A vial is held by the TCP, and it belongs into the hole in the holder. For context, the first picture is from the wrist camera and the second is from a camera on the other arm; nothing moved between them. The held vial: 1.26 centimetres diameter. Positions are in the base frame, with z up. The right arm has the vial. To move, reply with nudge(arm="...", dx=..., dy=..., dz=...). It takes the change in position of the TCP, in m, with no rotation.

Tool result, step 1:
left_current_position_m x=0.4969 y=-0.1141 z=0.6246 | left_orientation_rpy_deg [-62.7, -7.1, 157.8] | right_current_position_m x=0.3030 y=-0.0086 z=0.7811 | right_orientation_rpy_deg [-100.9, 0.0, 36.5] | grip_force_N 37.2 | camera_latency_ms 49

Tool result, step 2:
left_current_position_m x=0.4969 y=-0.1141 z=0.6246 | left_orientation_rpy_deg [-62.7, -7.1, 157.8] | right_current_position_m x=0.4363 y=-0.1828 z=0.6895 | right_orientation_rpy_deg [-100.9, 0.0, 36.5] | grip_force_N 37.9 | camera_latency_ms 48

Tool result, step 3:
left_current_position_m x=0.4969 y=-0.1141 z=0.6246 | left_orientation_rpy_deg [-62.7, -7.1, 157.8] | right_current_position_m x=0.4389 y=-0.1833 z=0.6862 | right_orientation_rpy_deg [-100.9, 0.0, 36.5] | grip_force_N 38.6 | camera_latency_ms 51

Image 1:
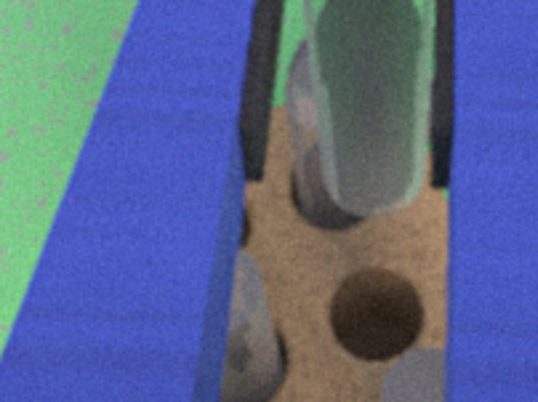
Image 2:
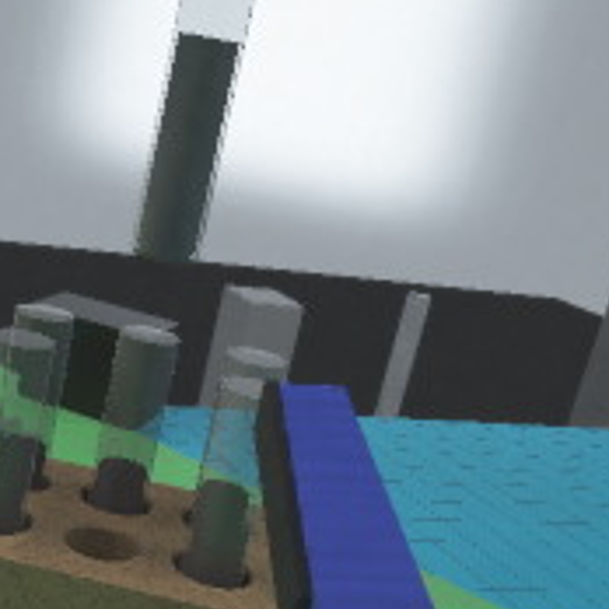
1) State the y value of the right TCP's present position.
-0.1833 m

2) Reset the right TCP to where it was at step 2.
nudge(arm="right", dx=-0.0026, dy=0.0005, dz=0.0033)
